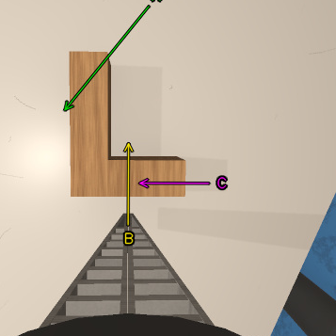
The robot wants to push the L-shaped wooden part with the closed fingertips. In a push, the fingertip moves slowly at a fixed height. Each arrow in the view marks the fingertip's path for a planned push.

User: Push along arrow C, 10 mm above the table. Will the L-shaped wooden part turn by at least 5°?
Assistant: Yes
